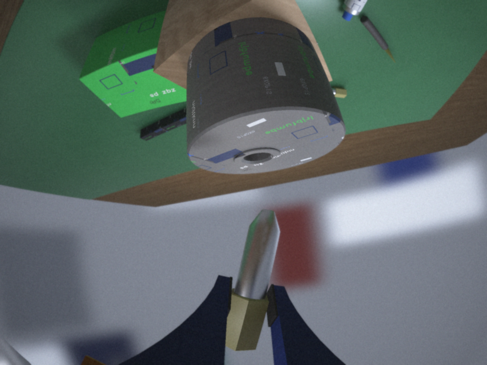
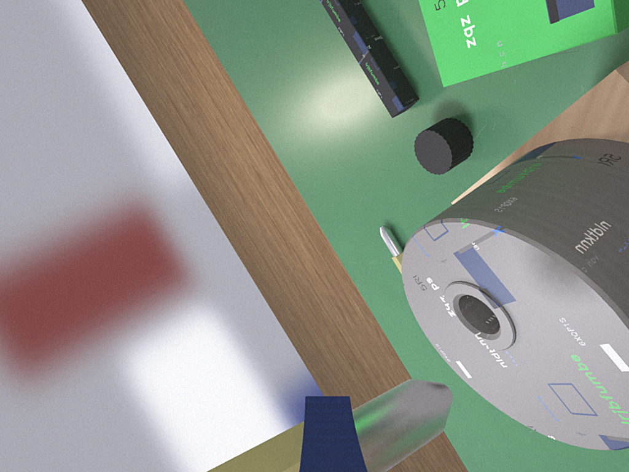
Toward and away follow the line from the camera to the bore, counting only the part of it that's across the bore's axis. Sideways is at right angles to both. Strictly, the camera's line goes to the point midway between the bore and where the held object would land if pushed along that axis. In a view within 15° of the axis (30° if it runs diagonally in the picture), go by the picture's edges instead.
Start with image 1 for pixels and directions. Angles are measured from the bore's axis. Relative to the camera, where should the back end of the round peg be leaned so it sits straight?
Away from the camera
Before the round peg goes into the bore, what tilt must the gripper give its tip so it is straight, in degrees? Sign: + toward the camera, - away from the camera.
+7°
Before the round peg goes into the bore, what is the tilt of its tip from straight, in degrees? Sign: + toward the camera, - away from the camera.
-7°
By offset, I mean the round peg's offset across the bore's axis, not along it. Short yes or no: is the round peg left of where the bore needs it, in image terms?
No
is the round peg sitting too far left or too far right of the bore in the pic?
too far right
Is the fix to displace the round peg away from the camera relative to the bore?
Yes
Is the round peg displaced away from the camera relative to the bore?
No
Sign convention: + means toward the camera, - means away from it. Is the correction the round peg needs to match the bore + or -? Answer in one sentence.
The correction is -.
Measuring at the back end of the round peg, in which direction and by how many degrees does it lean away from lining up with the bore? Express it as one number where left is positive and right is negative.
+19°
